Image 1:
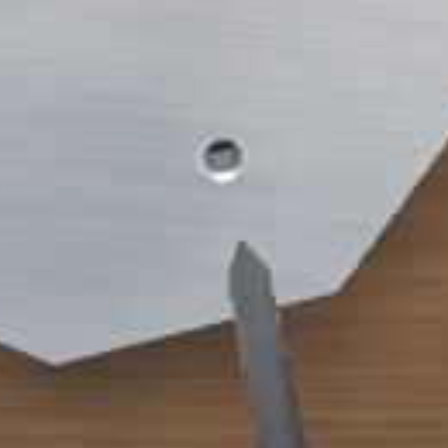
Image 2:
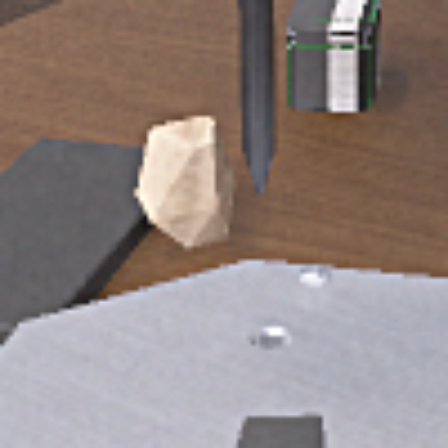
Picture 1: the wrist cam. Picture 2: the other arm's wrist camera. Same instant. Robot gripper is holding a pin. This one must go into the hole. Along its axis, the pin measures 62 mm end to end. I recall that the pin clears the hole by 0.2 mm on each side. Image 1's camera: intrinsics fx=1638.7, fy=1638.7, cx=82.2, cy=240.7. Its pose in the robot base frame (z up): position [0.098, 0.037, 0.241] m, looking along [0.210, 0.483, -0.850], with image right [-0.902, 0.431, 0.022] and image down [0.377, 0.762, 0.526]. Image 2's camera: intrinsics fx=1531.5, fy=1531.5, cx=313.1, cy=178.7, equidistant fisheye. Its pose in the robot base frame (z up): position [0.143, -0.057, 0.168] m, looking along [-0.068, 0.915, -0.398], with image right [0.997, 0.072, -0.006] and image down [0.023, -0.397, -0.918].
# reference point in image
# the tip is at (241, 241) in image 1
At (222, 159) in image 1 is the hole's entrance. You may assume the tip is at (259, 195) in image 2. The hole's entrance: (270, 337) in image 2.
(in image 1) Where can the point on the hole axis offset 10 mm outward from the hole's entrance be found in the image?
(230, 198)
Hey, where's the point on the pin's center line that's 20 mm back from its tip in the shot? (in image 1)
(261, 343)
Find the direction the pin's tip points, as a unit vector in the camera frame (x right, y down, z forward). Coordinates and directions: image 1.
[-0.02, -0.53, 0.85]
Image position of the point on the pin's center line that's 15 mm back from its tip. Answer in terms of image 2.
(257, 92)
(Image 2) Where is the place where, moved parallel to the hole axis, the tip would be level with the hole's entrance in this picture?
(263, 345)
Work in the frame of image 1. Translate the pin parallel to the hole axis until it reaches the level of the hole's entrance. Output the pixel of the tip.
(222, 142)
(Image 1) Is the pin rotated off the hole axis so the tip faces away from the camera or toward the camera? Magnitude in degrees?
0°
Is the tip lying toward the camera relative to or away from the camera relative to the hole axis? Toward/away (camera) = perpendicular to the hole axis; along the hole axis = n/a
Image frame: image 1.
toward
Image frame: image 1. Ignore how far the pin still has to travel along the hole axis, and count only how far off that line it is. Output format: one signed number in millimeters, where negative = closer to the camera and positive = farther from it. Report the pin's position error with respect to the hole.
-2
